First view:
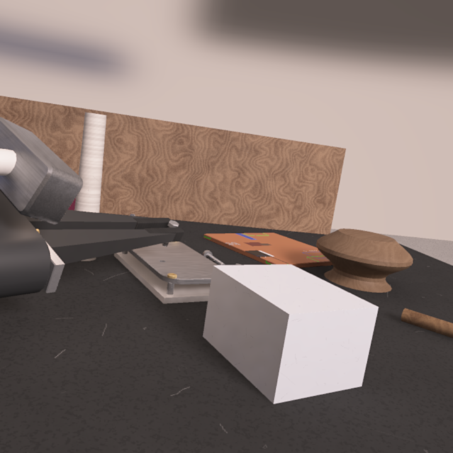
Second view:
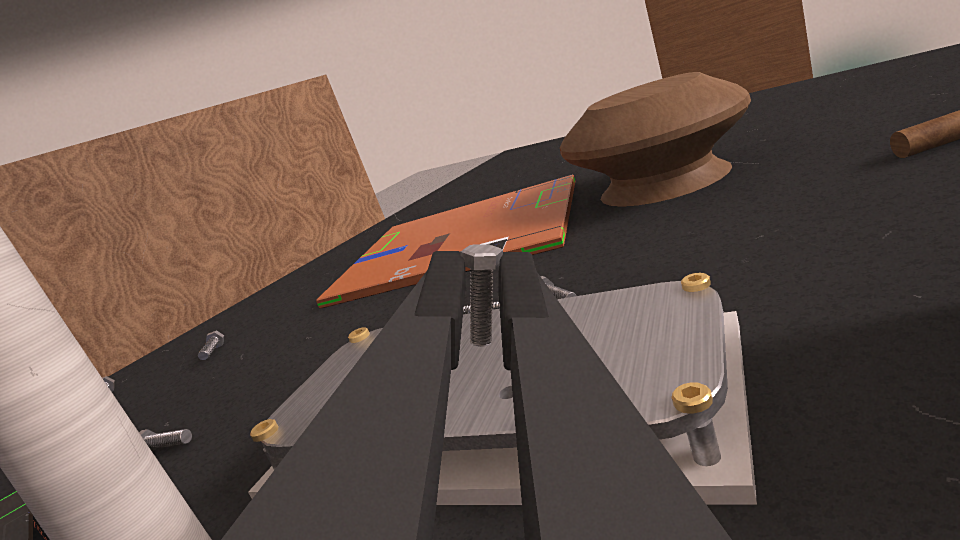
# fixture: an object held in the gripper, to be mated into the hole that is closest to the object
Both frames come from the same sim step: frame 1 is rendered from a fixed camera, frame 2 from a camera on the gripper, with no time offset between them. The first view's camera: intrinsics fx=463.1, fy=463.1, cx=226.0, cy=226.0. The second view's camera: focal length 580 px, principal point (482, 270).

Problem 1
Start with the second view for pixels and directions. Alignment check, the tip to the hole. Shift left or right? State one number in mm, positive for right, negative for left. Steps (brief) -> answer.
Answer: Tip at (480, 342), hole at (509, 392)
Gap along the axis ≈ 12.4 mm
Pushed straight in, it lands at (498, 388)
Its miss has a component of 9.6 px left
Scale that way ≈ 4.43 px/mm
Offset = 9.6 / 4.43 = 2.2 mm
=> 2.2
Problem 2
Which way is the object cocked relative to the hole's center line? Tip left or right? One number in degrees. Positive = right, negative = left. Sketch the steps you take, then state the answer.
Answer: Tip at (480, 342)
20 mm back along its center line: (481, 255)
If it were straight, that would be at (450, 261)
The difference has a component of 31.7 px right
At about 4.74 px/mm, that's 31.7 / 4.74 = 6.7 mm
Its top leans asin(6.7 / 20) = 20° that way, so its tip points left
=> -20
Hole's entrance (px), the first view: (162, 261)
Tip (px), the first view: (164, 245)
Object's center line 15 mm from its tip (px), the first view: (171, 229)
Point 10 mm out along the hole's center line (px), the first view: (163, 249)
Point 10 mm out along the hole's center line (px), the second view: (495, 354)
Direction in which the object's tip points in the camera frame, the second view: [-0.01, 0.95, 0.31]
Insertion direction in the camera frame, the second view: [0.32, 0.89, 0.31]
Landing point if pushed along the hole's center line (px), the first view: (162, 260)
